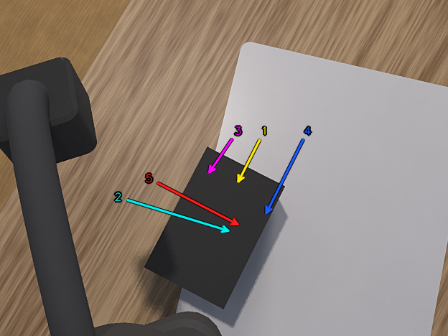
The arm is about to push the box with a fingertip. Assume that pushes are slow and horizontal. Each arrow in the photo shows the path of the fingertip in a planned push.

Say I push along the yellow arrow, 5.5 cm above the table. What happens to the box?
It slides along with almost no turn.
